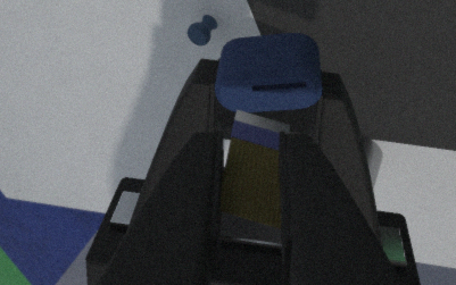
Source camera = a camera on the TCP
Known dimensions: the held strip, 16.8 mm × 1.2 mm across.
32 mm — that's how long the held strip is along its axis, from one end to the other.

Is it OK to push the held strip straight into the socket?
Not yet. Tilt the held strip's back end 4° right, pivoting on its tip. Roll it 24° counterclockwise, as seen from its back end. Move the held strip 4.6 mm right and 1.7 mm closer to the camera. Then slide it straight in.
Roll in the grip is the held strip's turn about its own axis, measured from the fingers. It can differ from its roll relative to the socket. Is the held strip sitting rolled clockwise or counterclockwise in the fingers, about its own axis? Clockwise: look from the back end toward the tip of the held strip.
clockwise
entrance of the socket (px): (278, 87)
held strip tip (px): (262, 118)
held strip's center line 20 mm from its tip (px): (254, 176)
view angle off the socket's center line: 44°
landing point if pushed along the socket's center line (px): (264, 90)
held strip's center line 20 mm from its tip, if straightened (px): (259, 176)
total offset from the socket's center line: 4.9 mm
